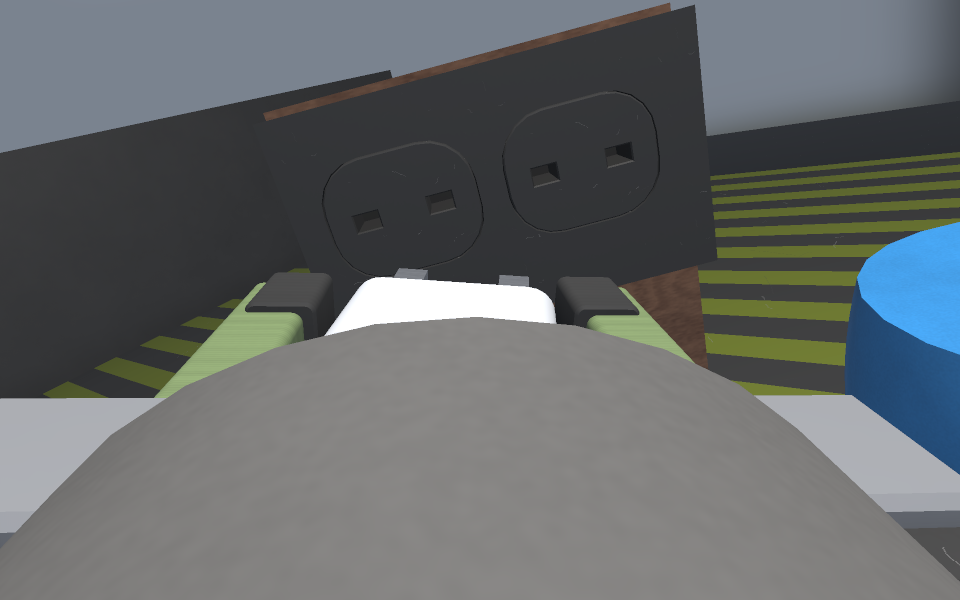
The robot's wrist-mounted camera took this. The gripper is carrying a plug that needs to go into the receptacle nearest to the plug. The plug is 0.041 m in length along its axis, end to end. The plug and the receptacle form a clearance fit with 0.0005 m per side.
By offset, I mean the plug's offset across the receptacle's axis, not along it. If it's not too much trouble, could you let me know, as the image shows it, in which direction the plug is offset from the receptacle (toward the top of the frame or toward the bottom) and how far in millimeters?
Toward the bottom of the frame, 6 mm
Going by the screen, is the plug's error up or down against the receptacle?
The error is down on the screen.
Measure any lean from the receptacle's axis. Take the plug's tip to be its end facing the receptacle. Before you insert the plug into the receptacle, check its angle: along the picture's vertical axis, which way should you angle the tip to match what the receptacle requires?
Down
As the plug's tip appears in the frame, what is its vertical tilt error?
Tip tilted up
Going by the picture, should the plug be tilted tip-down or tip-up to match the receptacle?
tip-down
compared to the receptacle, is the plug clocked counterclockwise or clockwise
clockwise
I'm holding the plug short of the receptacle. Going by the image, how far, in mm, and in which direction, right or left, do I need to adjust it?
15 mm, left
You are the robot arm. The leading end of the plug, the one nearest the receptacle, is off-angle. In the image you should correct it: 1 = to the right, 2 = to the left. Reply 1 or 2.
2
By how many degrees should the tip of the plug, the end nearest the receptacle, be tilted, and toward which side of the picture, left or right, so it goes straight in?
8.8° to the left
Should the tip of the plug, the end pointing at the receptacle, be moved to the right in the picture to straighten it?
No
